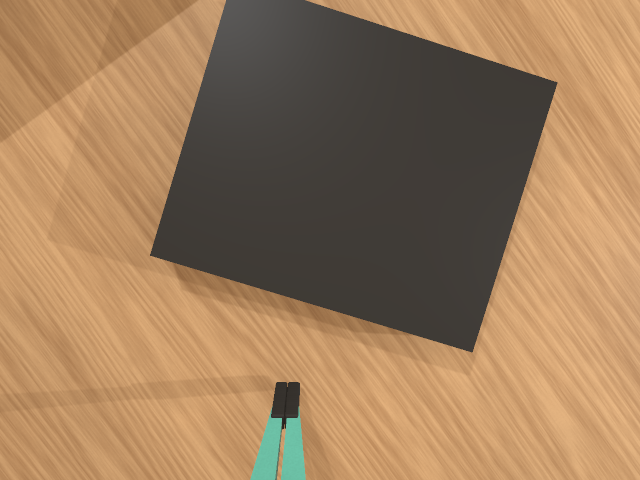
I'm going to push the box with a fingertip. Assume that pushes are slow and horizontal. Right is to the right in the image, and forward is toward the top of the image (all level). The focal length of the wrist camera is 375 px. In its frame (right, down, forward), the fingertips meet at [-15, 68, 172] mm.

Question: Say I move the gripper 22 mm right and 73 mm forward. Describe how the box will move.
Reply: It slides along with almost no turn.

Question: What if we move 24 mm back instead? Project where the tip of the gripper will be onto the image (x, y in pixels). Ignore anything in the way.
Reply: [288, 439]
